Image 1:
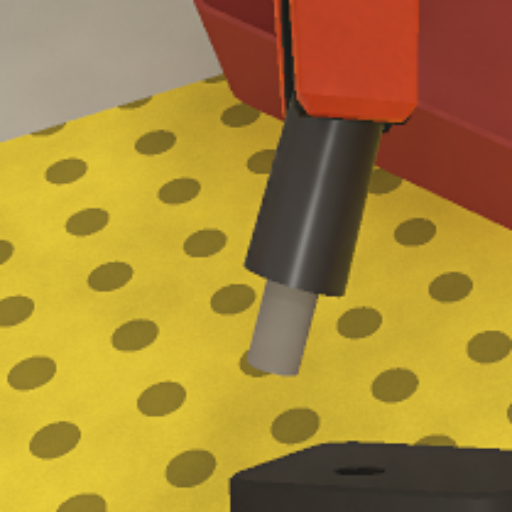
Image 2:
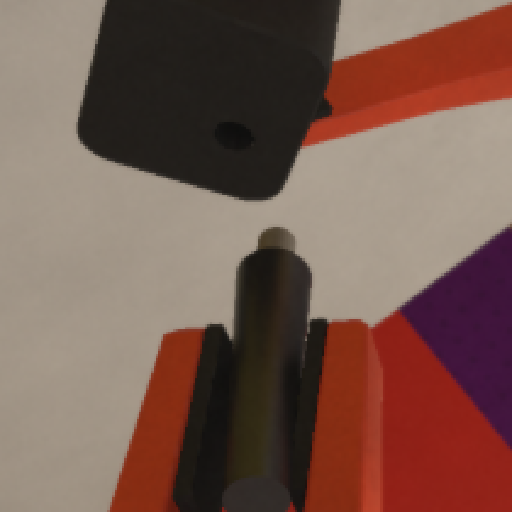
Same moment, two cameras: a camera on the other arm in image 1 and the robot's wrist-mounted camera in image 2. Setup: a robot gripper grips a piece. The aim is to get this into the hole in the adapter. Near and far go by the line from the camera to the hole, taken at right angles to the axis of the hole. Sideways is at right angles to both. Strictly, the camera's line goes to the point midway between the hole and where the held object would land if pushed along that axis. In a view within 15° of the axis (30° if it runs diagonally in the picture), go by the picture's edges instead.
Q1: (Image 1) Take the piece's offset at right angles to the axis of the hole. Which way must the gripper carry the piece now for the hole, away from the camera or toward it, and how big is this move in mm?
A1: Away from the camera, 6 mm.
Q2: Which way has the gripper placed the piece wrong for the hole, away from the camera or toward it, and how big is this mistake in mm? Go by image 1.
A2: Toward the camera, 6 mm.
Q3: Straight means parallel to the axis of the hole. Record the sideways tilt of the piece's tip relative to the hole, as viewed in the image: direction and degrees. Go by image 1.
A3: Left, 16°
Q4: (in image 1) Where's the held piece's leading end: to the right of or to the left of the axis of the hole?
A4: Left
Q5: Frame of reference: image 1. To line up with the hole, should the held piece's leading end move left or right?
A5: Right
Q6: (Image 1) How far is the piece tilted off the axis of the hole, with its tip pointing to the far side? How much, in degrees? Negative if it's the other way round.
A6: 7
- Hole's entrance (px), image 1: (359, 470)
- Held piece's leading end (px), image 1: (272, 368)
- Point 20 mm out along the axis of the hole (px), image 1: (352, 270)
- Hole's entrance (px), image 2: (233, 137)
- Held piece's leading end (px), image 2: (277, 241)
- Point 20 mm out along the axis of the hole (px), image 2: (208, 255)
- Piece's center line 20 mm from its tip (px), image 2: (270, 333)
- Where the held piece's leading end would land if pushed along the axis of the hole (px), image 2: (287, 179)
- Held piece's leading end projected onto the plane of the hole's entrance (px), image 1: (278, 483)
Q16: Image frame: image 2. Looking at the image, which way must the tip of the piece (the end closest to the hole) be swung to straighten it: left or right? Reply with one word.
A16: right
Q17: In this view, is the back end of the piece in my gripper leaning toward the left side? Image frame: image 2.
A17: No
